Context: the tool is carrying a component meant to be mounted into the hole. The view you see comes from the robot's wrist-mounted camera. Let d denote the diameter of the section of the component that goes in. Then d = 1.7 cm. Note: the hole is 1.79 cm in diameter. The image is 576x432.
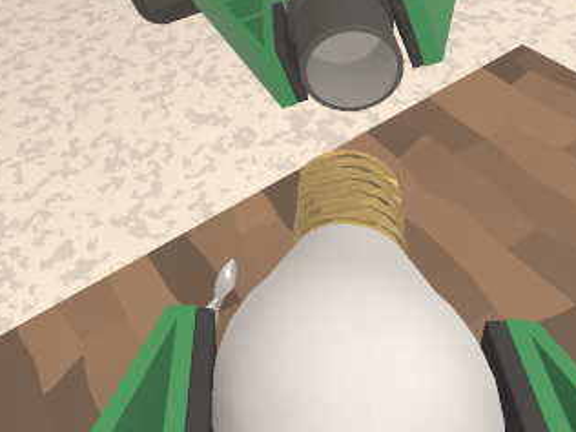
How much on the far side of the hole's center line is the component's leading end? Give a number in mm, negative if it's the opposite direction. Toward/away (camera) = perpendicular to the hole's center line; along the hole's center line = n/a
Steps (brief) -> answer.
Leading end at (347, 186), hole at (351, 70)
Gap along the axis ≈ 26.4 mm
Pushed straight in, it lands at (331, 96)
Its miss has a component of 22.1 px further from the camera
Scale that way ≈ 4.13 px/mm
Offset = 22.1 / 4.13 = 5.4 mm
Answer: 5.4
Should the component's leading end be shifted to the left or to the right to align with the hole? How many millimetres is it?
5.0 mm right
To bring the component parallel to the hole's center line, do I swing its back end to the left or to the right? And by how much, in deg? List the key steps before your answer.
Leading end at (347, 186)
30 mm back along its center line: (350, 348)
If it were straight, that would be at (377, 349)
The difference has a component of 27.3 px to the left
At about 7.86 px/mm, that's 27.3 / 7.86 = 3.5 mm
Its back end leans asin(3.5 / 30) = 7° that way, so its leading end points to the right
Answer: 7 degrees right
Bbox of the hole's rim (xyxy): [306, 31, 397, 107]
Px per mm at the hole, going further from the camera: 4.2
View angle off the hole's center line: 33 degrees
